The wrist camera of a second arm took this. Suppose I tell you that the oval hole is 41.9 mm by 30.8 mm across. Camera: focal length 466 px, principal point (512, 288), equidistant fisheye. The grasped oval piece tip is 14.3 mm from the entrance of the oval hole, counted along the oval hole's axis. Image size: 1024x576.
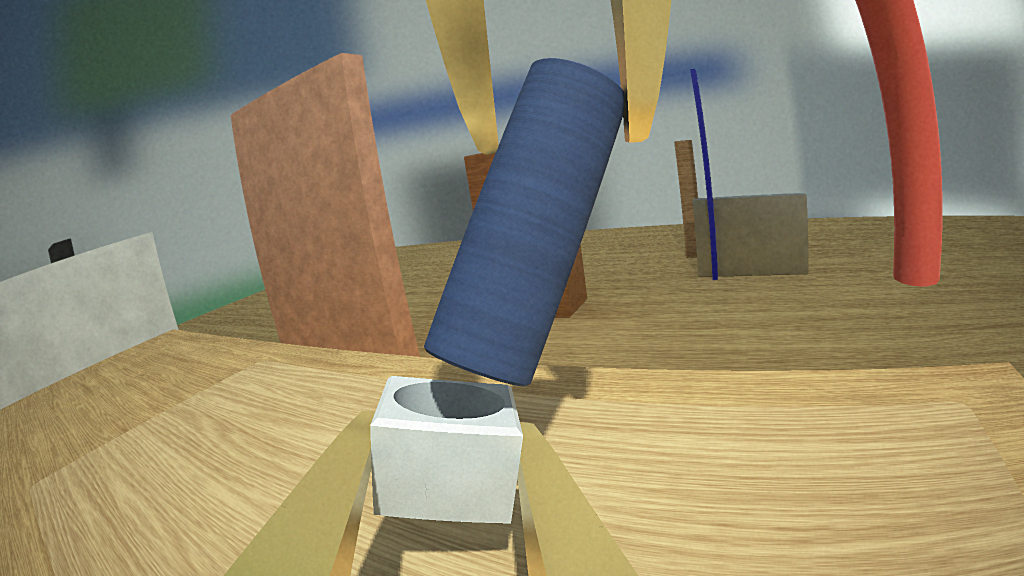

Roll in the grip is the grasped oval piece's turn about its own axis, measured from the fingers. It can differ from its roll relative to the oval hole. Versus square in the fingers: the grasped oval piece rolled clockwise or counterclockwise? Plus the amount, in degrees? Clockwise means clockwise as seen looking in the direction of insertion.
Counterclockwise, 6°

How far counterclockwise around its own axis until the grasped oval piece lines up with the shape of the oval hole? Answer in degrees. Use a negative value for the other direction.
2

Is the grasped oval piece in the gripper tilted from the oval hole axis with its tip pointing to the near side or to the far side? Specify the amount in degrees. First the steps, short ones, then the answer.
If it were straight, the grasped oval piece would be seen about 68° from end-on
It's seen about 82° from end-on
Its tail end leans 82 - 68 = 14° to the far side, so its tip points to the near side
Answer: Near side, 14°

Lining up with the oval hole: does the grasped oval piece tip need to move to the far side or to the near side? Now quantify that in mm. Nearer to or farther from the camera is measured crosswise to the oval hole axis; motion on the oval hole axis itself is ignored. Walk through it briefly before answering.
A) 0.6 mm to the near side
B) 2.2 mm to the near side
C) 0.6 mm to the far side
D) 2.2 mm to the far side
Tip at (476, 368), oval hole at (449, 399)
Gap along the axis ≈ 14.3 mm
Pushed straight in, it lands at (473, 403)
Its miss has a component of 2.6 px to the near side
Scale that way ≈ 1.18 px/mm
Offset = 2.6 / 1.18 = 2.2 mm
Answer: D

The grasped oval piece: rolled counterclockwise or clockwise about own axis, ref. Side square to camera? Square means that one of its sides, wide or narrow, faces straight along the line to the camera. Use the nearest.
Counterclockwise

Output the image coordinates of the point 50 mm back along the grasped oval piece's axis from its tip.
(523, 237)

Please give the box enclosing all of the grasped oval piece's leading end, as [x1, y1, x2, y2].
[426, 349, 526, 386]

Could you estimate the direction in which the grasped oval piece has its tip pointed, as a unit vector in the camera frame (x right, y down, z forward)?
[-0.34, 0.94, -0.05]

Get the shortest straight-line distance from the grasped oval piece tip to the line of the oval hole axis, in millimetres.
9.3 mm
